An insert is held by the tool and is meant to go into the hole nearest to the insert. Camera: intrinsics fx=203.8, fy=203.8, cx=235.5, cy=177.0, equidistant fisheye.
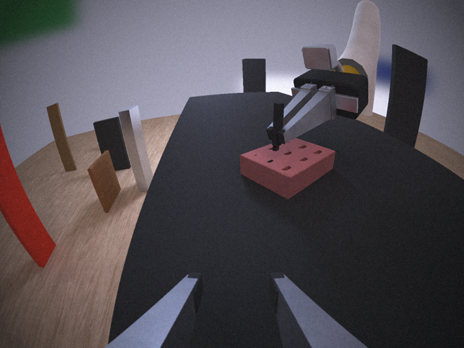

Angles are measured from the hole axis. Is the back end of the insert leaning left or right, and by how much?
Right, 1.9°
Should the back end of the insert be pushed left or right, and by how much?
Left, 1.9°
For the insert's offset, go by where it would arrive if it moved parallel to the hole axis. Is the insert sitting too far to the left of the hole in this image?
No
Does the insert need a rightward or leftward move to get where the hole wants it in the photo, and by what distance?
Leftward, 6.3 mm
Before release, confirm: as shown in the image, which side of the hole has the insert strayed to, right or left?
Right
